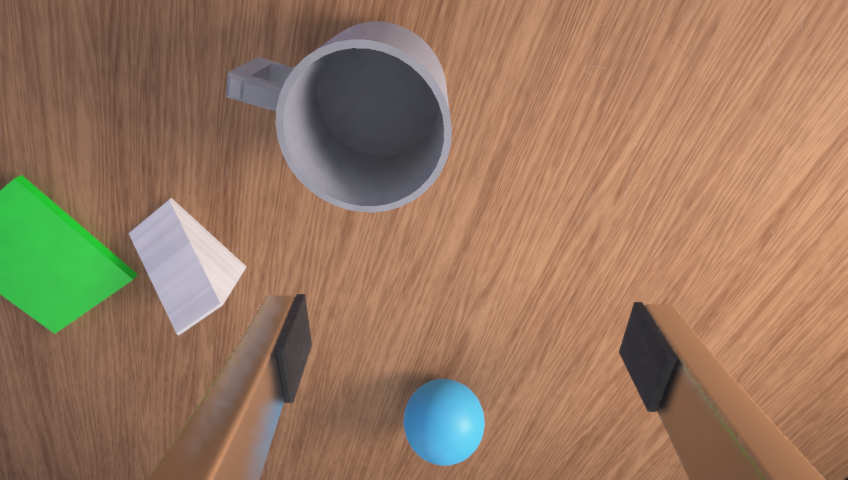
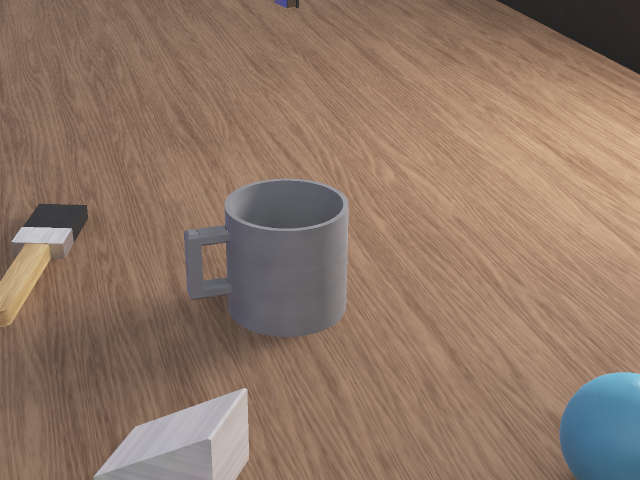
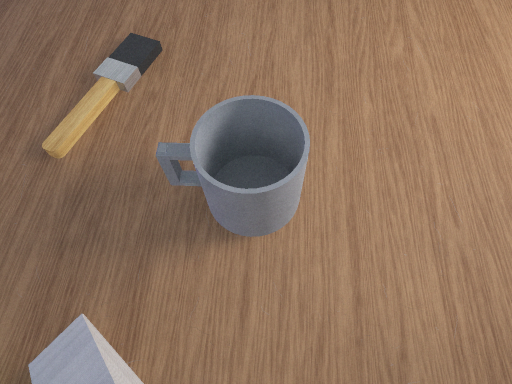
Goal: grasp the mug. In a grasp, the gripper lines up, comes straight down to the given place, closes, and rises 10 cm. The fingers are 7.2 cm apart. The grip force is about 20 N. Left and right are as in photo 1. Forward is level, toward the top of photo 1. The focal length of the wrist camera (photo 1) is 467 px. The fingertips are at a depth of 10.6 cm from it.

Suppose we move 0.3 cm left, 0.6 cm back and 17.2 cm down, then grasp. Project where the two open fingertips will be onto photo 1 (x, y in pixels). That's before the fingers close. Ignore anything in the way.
[375, 125] and [506, 128]

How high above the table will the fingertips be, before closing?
3.8 cm

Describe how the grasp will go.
It's held firmly, and lifts cleanly.

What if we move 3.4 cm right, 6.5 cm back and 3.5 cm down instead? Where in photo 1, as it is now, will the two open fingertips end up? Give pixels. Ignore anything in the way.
[446, 397] and [646, 402]

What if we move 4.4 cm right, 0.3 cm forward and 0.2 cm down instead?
[502, 306] and [819, 313]

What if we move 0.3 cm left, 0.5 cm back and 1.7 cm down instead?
[315, 291] and [587, 298]
